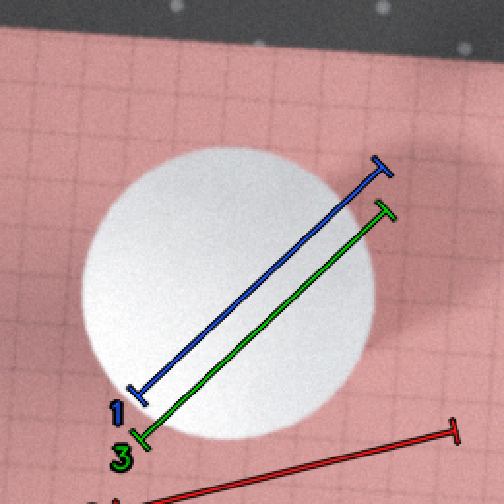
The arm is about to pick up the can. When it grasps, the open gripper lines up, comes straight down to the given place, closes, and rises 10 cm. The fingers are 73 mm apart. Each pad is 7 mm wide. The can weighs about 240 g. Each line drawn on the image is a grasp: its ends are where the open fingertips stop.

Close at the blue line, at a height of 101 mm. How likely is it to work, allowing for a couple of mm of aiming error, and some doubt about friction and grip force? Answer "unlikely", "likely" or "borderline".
likely
